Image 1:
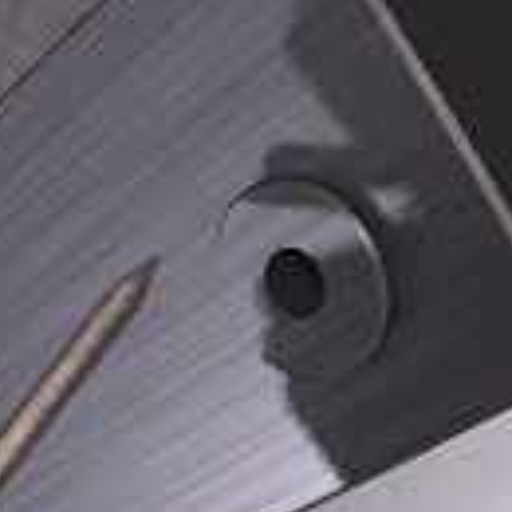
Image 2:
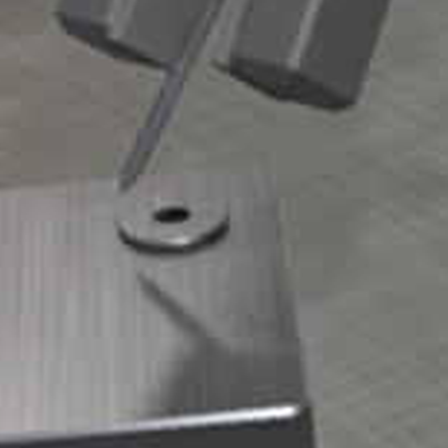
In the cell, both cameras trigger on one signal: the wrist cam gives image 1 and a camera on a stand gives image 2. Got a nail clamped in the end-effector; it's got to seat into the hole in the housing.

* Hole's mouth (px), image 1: (294, 283)
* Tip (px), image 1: (158, 255)
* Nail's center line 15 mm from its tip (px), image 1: (41, 406)
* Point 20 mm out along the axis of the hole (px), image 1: (121, 367)
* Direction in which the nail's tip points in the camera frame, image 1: [0.56, -0.79, 0.22]
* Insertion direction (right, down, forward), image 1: [0.64, -0.42, 0.64]
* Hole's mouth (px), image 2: (172, 215)
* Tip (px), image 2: (120, 193)
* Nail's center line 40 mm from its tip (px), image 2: (210, 7)
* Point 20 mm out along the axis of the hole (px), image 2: (158, 91)
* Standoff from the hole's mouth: 7 mm
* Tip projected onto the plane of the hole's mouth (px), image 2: (125, 234)
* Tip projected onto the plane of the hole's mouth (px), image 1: (212, 232)

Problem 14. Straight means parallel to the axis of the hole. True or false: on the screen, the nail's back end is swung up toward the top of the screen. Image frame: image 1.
False

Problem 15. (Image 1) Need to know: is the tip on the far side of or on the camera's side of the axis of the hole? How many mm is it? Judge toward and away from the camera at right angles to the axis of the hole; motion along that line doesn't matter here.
Far side, 5 mm

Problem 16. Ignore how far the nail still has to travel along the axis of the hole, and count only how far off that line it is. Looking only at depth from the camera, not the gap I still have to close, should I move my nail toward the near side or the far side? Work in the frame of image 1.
Toward the near side.

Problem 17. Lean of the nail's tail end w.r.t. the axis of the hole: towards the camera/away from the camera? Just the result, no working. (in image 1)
Away

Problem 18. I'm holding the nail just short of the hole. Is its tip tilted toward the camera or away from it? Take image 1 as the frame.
Toward the camera.

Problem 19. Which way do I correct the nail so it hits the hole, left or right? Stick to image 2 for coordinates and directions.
right

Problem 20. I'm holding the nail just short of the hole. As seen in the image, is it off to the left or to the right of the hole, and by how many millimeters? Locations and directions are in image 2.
To the left, 7 mm

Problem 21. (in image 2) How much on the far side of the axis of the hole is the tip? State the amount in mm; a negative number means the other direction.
-4

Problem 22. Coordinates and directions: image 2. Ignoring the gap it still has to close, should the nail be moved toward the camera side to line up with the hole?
No

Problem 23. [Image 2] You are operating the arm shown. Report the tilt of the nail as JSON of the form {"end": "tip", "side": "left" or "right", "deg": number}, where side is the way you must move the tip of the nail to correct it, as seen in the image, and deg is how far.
{"end": "tip", "side": "right", "deg": 21.9}

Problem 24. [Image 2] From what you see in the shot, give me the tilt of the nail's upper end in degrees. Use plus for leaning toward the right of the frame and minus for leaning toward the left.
21.9°
